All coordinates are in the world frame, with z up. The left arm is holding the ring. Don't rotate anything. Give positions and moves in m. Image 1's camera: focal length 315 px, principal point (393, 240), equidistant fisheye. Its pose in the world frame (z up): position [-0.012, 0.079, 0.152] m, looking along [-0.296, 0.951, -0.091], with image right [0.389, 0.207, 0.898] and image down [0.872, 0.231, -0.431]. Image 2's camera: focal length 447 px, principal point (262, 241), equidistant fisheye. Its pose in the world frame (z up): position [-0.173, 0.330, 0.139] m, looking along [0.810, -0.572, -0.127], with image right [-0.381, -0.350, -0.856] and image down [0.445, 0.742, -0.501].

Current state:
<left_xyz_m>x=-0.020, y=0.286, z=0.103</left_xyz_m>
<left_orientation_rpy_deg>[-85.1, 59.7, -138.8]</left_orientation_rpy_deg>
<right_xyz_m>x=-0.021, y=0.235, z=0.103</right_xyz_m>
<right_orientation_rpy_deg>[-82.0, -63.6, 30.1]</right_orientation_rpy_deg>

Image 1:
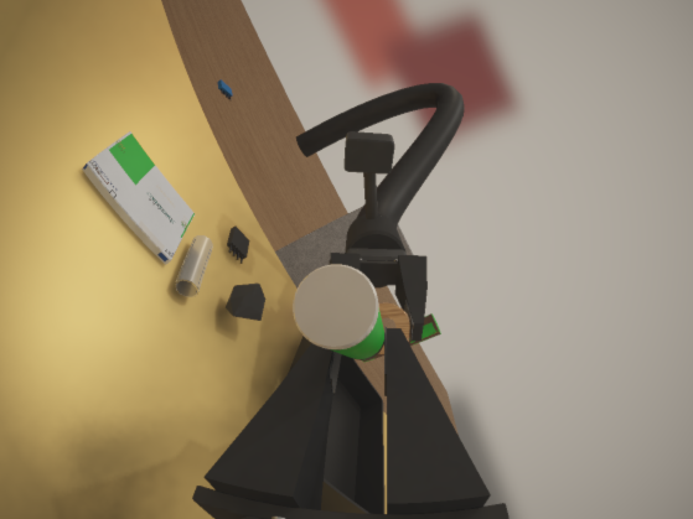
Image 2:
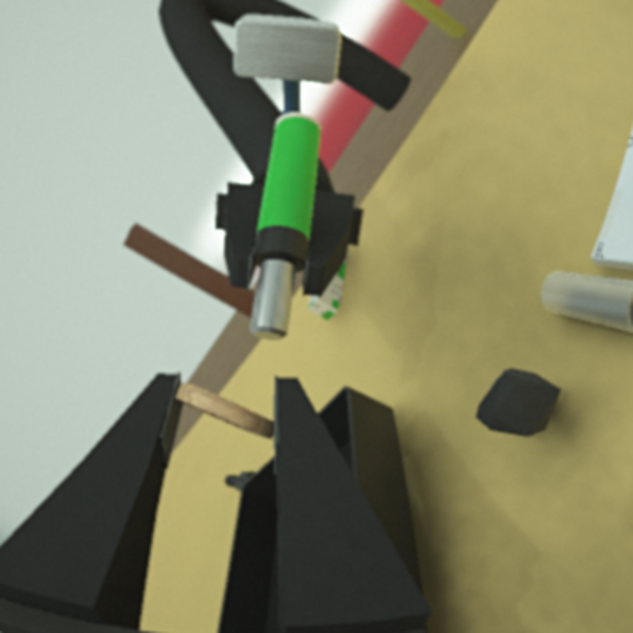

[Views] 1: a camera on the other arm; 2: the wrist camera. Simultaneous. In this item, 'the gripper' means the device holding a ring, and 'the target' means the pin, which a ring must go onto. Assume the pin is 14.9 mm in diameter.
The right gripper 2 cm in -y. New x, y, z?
x=-0.021, y=0.215, z=0.103

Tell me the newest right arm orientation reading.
[-82.0, -63.6, 30.1]
